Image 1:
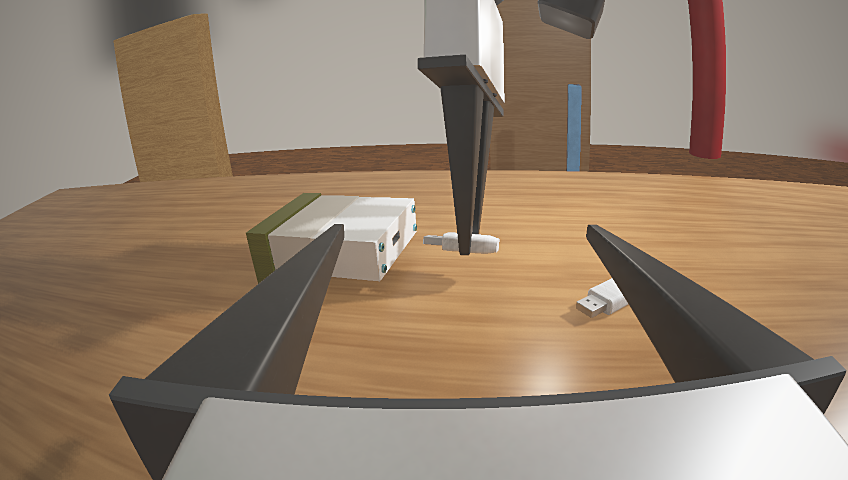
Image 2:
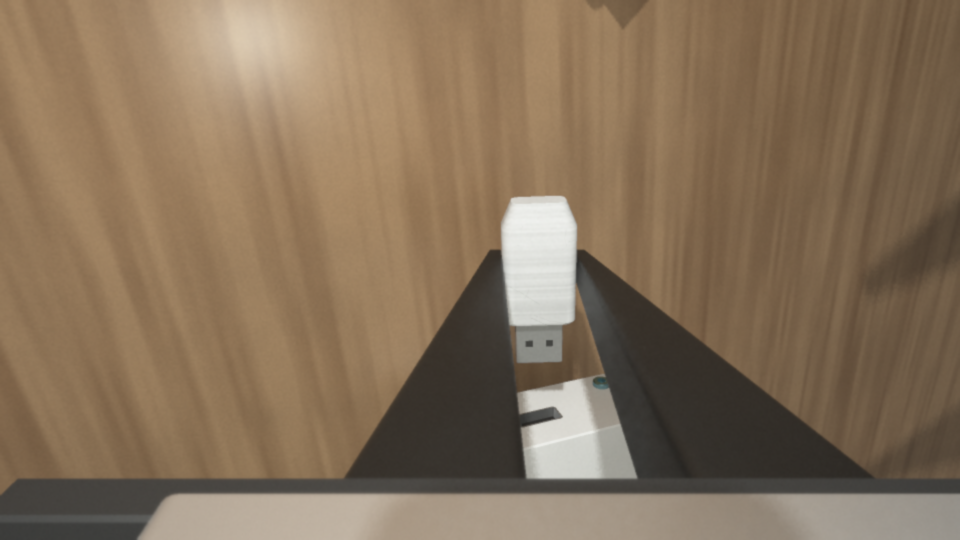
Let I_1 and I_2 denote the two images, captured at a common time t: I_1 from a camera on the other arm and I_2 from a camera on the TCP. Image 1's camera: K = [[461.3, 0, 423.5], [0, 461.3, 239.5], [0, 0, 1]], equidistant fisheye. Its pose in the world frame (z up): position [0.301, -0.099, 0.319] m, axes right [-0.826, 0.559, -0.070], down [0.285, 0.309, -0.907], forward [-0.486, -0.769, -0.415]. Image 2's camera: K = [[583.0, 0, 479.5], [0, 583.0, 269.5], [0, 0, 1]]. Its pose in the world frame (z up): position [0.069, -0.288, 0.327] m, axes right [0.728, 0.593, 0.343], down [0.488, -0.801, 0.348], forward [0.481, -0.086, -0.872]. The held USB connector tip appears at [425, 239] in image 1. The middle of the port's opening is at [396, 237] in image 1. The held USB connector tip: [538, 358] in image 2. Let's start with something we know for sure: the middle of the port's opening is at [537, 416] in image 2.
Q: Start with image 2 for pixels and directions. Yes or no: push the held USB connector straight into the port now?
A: No. Twist the held USB connector 20 deg anticlockwise, as seen from its tail end. Then slide it straight in.
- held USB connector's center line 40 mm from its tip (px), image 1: [492, 244]
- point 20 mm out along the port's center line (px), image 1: [427, 239]
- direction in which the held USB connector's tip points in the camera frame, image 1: [-0.96, -0.08, 0.25]
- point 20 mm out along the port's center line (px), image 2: [539, 354]
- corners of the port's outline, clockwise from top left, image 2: [513, 416], [553, 407], [561, 417], [520, 427]
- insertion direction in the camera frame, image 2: [0.01, 0.93, 0.37]
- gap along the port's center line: 18.7 mm
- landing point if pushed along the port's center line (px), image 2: [536, 417]
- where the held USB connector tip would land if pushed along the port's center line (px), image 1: [396, 237]
